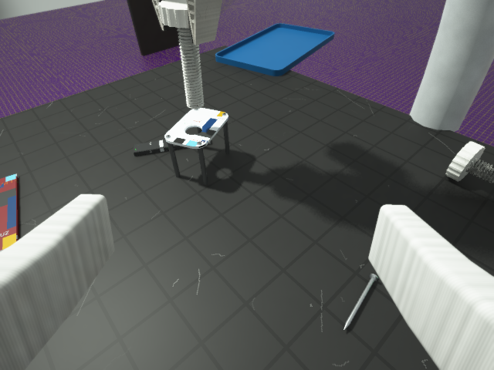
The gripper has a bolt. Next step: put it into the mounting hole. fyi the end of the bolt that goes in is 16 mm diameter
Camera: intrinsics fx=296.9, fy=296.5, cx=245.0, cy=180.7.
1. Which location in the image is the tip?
[195, 105]
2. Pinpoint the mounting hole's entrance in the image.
[193, 129]
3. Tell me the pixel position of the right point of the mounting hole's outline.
[202, 128]
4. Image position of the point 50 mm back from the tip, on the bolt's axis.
[189, 49]
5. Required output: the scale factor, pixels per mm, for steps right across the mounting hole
1.0
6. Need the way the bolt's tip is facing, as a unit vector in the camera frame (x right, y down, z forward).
[-0.02, 0.73, 0.68]
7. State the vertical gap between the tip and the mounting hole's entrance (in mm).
25.0 mm
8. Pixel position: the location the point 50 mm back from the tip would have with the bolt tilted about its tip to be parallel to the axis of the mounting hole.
[186, 49]
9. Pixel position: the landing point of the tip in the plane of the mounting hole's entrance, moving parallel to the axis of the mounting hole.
[199, 128]
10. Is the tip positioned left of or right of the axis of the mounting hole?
right
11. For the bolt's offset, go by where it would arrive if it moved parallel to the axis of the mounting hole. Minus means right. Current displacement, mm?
-5.6 mm
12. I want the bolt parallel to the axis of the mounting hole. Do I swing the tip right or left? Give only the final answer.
right
